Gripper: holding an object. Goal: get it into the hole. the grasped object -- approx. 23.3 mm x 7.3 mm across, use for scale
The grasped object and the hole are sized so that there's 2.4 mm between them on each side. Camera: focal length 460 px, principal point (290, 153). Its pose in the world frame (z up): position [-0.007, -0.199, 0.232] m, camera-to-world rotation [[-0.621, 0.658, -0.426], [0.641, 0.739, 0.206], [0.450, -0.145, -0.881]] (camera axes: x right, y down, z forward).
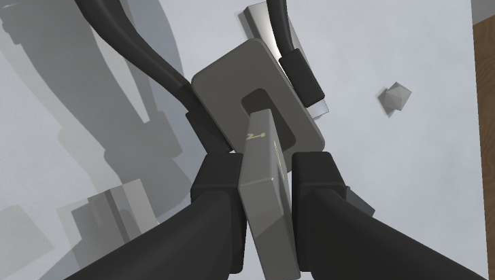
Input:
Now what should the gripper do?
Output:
Swing the object's back end 2° toward the top of the picture, pivoting on its tip. Roll it 18° counterclockwise, as seen from its back end. Shift the object 2.0 mm toward the top of the picture. Then slide it straight in.

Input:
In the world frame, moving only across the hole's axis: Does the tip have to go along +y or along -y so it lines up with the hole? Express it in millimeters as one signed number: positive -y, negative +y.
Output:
1.8

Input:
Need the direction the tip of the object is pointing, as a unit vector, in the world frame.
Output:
[-0.56, -0.04, -0.83]

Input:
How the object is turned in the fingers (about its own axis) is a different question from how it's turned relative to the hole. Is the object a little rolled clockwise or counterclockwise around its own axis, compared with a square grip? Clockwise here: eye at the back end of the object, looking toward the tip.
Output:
Counterclockwise

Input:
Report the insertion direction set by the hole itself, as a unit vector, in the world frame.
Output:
[-0.55, 0.00, -0.83]

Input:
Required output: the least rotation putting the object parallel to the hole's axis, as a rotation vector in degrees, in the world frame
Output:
[2, -1, -1]

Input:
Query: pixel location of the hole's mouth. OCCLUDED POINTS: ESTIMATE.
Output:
(268, 122)

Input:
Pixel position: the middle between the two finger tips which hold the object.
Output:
(269, 190)

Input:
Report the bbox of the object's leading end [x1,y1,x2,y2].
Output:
[249, 107, 287, 175]

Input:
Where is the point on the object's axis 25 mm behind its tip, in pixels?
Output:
(269, 163)

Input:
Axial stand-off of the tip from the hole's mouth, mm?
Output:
Hard to tell when looking along the axis: about 16 to 36 mm. A look from the side would help.

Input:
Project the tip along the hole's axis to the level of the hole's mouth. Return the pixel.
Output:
(269, 126)
